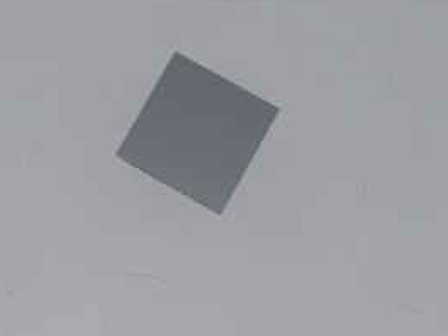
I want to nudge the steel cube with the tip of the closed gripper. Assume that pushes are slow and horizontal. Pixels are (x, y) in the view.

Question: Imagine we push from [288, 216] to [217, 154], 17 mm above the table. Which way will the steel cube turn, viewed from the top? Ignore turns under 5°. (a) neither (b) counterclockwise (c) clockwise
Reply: a
